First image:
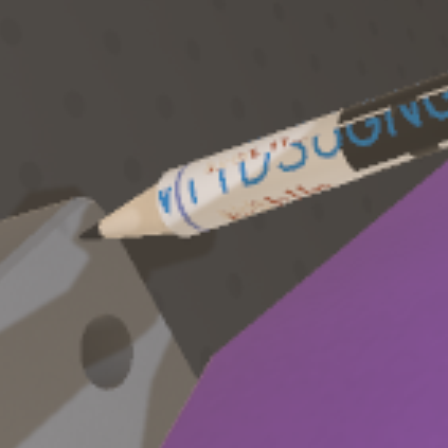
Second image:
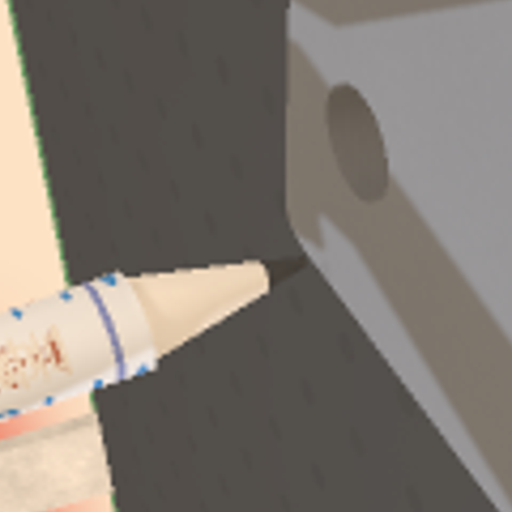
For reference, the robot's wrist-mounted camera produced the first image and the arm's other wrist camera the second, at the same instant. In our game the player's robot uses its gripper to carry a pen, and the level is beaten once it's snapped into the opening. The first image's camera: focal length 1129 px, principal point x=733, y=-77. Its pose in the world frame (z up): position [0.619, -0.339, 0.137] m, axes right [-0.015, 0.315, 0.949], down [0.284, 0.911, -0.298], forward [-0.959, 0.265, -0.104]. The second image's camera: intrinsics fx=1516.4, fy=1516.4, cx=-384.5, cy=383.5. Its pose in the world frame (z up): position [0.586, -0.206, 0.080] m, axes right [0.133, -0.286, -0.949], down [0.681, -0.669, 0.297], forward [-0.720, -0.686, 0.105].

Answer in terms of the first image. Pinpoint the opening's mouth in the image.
x=107, y=351

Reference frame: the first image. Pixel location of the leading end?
x=82, y=237

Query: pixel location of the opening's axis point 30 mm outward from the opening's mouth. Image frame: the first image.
x=338, y=284

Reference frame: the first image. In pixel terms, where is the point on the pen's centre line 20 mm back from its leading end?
x=231, y=185

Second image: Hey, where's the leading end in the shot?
x=305, y=261

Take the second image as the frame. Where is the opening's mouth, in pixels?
x=356, y=143

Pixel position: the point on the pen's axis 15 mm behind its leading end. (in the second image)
x=113, y=327

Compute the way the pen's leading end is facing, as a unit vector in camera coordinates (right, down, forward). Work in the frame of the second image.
[0.93, -0.33, -0.13]

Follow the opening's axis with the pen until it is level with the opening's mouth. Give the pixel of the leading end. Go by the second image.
x=326, y=255

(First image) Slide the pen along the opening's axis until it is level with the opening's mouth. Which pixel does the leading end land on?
x=70, y=240

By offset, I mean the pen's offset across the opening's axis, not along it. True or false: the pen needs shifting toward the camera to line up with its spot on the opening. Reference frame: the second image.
True

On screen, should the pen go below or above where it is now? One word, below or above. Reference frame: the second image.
above

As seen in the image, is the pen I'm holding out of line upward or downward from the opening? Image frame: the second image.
downward

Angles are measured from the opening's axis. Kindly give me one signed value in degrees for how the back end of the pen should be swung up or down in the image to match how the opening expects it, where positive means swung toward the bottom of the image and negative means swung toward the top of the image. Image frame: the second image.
-2°

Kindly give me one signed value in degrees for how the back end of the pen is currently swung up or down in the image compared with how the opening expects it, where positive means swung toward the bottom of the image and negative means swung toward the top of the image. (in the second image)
+2°

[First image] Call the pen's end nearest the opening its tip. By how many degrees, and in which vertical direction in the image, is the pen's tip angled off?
2° down

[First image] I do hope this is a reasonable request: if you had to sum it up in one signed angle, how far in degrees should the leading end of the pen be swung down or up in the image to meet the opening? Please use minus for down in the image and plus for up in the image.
+2°
